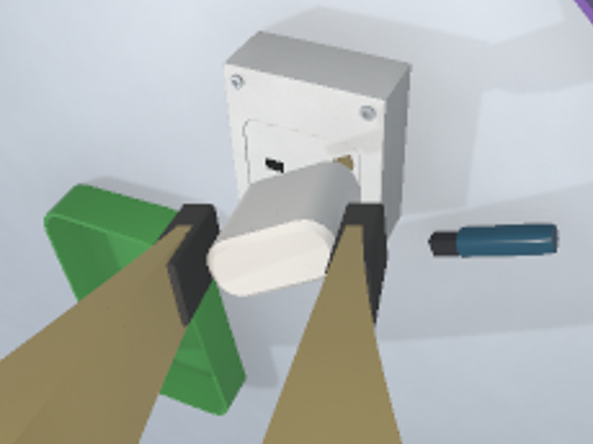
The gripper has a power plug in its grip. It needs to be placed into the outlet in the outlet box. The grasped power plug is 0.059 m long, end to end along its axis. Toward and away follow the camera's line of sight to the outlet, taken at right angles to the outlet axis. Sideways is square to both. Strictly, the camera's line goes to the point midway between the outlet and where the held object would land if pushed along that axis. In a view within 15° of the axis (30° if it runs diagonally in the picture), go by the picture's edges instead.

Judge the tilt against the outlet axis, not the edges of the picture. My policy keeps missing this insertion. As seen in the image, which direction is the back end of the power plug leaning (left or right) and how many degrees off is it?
Right, 4.6 degrees
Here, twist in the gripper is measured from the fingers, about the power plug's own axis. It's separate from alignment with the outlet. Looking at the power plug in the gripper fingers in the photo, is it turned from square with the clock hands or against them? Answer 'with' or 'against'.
against
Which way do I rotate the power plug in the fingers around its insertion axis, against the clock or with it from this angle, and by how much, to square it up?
With the clock, 15.8°
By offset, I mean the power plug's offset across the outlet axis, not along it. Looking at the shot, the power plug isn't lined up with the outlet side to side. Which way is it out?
Right
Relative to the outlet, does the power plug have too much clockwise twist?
No.
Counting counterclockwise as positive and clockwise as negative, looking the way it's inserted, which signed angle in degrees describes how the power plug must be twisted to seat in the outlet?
-24.8°
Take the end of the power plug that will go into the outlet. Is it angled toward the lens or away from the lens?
Away from the lens
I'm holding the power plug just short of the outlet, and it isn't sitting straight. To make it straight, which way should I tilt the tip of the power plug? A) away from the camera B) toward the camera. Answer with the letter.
B
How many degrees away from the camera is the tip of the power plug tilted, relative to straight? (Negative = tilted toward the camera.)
19.0°
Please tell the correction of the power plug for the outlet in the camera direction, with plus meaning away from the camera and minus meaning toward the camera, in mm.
+14 mm
